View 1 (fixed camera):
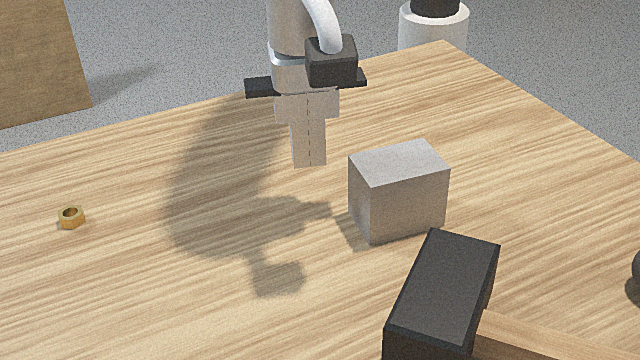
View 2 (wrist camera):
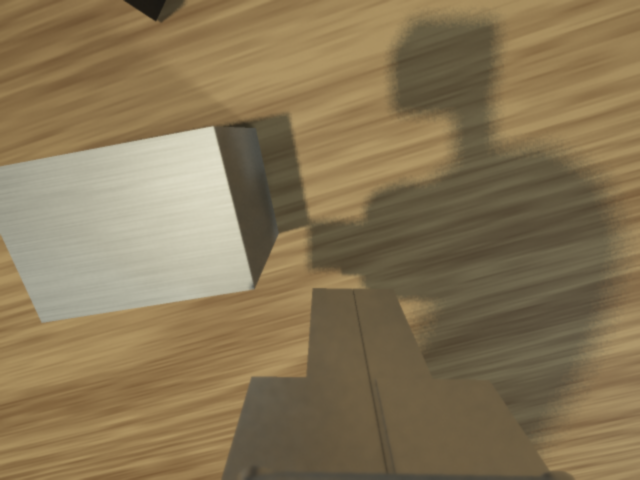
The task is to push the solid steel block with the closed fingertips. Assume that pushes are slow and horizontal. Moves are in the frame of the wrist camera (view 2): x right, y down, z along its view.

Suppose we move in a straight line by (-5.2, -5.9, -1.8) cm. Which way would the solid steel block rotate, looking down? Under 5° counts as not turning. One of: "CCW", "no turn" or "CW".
CCW

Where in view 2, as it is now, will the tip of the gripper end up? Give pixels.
(170, 113)

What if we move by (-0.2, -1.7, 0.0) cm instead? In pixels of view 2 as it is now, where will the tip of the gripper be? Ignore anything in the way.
(345, 262)

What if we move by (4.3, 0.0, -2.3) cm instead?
(524, 331)

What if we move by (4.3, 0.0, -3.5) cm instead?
(553, 345)

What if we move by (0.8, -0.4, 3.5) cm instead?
(362, 285)
